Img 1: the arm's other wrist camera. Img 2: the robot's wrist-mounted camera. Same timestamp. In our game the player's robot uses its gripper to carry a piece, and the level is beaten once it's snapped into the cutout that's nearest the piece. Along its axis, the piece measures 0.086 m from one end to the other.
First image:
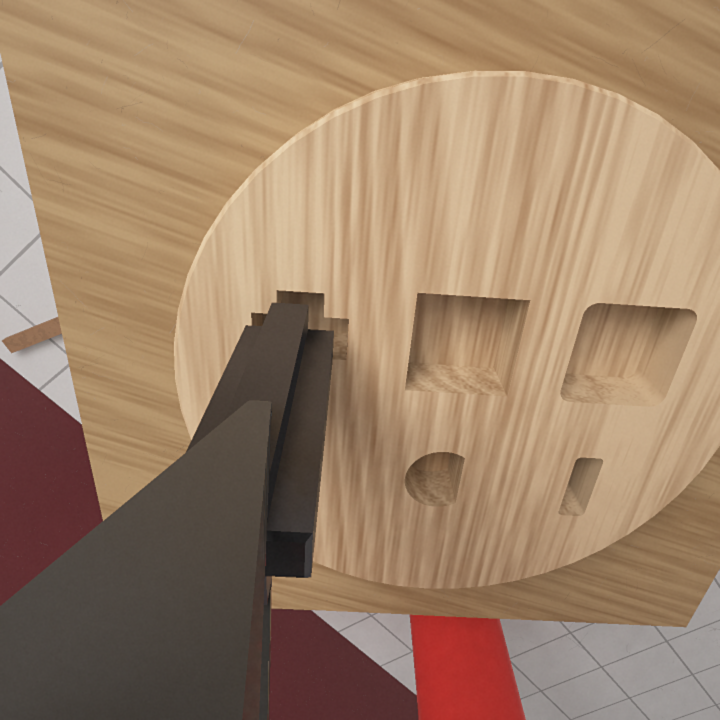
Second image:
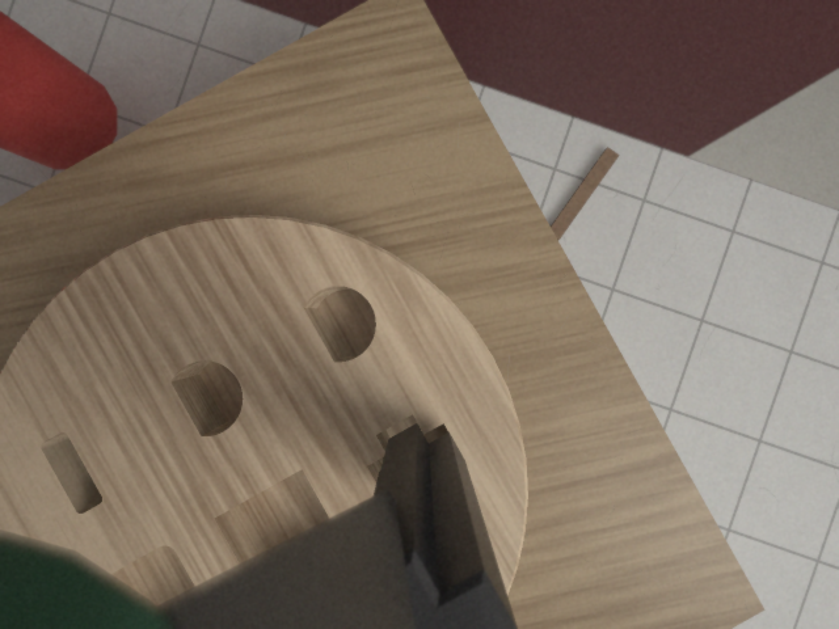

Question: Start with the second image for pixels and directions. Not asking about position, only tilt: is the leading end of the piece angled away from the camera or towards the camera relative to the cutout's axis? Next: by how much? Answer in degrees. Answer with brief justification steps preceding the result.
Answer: Leading end at (422, 464)
50 mm back along its center line: (423, 535)
If it were straight, that would be at (423, 535)
The difference has a component of 0.0 px towards the camera
At about 4.21 px/mm, that's 0.0 / 4.21 = 0.0 mm
Its tail end leans asin(0.0 / 50) = 0° that way
=> 0°

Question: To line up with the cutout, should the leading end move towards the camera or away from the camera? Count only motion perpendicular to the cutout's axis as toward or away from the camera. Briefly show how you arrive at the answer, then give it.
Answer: The second image: leading end at (422, 464), cutout at (415, 463)
The first image: leading end at (290, 342), cutout at (299, 336)
Let g be the gap along the axis, d the offset away from the second image's camera, and s the offset to the right in the second image
s ≈ 2.3 mm
In the second image it looks 0.4 mm out along the axis: 0.32 g + 0.95 d - 0.02 s = 0.4
In the first image it looks 2.4 mm out along the axis: 0.44 g - 0.85 d - 0.28 s = 2.4
Solving: g = 4.7 mm, d = -1.1 mm
=> away
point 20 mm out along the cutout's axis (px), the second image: (415, 484)
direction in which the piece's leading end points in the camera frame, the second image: [0.00, 0.00, 1.00]
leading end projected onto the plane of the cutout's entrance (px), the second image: (422, 460)
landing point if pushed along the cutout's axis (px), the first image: (292, 335)
